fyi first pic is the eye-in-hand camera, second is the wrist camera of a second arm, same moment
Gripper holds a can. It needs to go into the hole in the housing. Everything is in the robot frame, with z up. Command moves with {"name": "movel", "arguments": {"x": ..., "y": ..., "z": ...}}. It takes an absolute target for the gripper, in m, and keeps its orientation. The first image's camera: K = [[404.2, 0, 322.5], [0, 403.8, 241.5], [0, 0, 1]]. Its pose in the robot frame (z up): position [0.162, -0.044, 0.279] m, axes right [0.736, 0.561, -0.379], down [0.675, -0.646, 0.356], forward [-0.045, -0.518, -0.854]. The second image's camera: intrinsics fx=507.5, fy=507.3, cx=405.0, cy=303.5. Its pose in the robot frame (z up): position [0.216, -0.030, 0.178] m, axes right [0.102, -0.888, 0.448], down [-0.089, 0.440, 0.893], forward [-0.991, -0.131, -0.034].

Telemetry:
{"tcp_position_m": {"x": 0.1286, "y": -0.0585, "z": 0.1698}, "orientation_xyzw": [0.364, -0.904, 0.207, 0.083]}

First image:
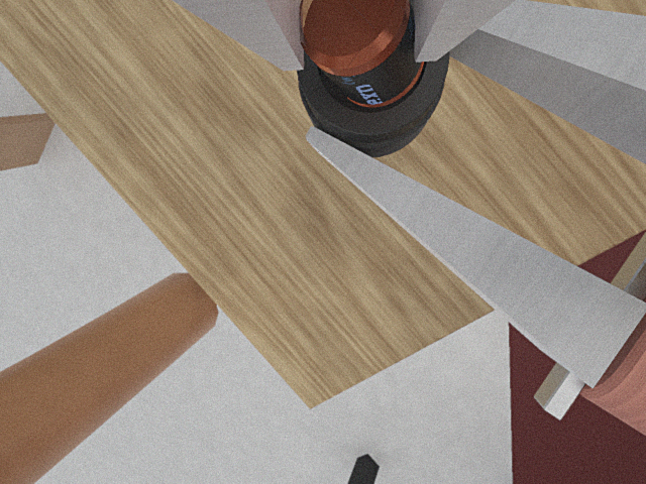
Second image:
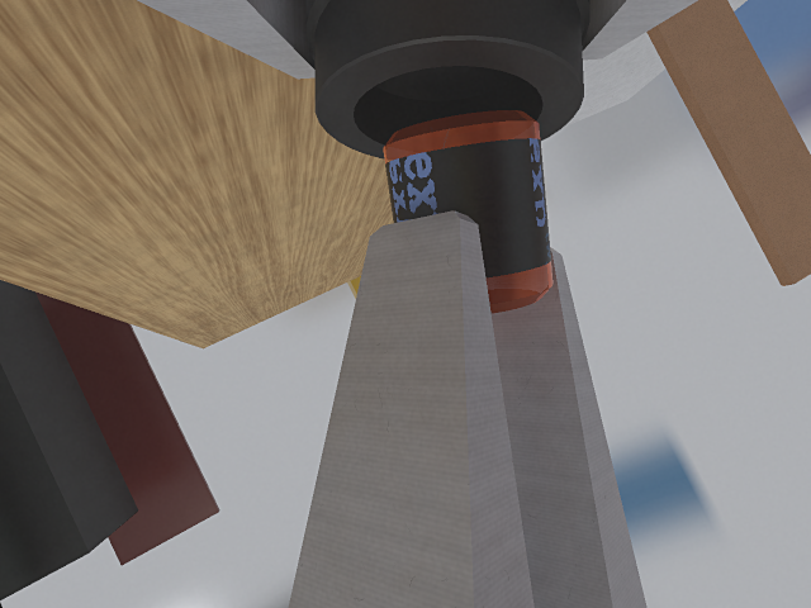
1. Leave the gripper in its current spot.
{"name": "movel", "arguments": {"x": 0.1286, "y": -0.0585, "z": 0.1698}}
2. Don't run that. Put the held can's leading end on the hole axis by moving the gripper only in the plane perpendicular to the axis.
{"name": "movel", "arguments": {"x": 0.1243, "y": -0.0575, "z": 0.1693}}
